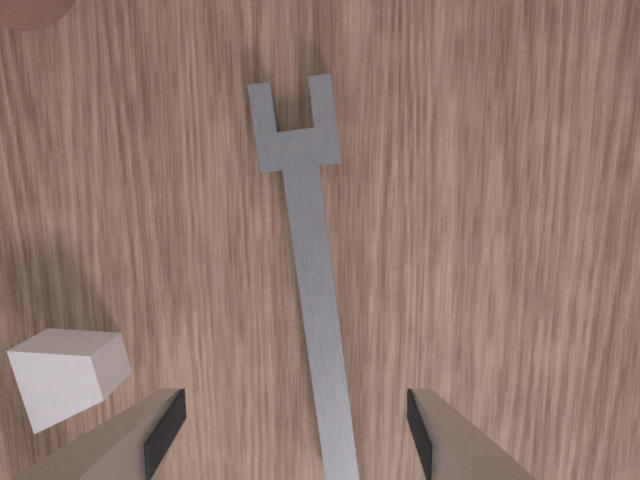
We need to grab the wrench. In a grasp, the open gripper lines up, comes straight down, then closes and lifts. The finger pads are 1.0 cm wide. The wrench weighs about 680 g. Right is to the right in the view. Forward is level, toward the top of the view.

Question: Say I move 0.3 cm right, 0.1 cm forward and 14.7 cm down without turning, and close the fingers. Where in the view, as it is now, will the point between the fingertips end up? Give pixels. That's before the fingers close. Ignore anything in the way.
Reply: [317, 281]

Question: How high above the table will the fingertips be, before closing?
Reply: 0.4 cm

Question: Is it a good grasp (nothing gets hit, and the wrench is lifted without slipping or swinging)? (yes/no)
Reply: yes

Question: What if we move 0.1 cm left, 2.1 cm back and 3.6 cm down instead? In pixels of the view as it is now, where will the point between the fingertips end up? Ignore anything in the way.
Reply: [300, 405]

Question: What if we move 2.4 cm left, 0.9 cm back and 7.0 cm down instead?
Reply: [256, 343]

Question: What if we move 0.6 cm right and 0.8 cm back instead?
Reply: [315, 426]

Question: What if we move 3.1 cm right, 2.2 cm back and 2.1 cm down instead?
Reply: [385, 430]

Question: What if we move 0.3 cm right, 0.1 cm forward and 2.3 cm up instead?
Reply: [301, 447]

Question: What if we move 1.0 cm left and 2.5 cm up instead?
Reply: [249, 455]

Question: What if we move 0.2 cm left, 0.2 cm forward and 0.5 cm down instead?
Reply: [290, 389]

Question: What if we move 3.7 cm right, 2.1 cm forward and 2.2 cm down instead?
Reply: [406, 315]
